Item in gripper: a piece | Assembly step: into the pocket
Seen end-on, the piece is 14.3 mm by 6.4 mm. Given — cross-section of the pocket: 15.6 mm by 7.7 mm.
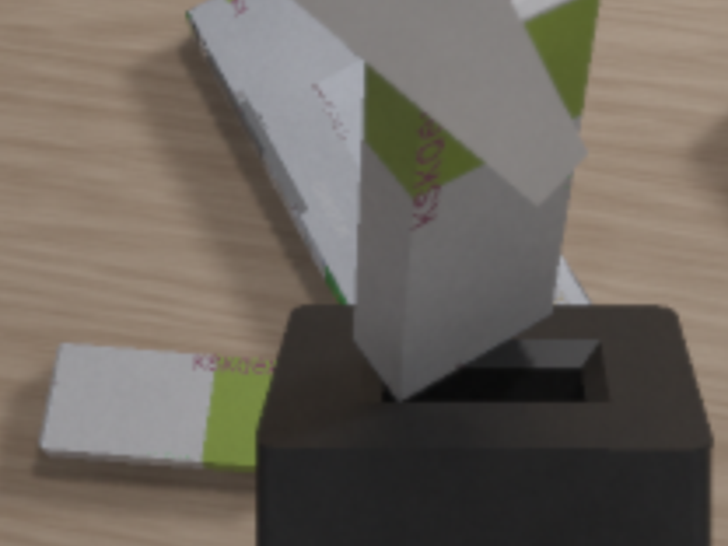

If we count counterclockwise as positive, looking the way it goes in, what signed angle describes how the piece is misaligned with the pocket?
37°

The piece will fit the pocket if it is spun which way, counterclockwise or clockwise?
clockwise

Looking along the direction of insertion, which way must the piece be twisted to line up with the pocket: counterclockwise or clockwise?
clockwise

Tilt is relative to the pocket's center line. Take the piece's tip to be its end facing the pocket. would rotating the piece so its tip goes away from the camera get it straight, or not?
no

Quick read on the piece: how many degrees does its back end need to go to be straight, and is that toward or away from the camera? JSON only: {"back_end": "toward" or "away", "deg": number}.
{"back_end": "away", "deg": 31}

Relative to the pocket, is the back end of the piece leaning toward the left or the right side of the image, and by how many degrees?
Toward the right side, 4 degrees

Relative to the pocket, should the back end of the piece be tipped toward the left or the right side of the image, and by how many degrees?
Toward the left side, 4 degrees

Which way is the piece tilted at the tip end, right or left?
Left

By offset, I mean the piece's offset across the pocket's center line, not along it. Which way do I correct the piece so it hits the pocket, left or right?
right

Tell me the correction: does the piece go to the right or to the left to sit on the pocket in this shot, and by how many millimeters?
To the right, 2.3 millimeters

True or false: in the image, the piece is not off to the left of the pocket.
False

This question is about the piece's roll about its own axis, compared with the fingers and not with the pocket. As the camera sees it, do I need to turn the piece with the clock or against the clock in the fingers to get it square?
with

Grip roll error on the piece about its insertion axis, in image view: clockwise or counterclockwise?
counterclockwise

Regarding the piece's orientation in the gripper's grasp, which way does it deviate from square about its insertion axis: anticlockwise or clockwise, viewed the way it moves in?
Anticlockwise
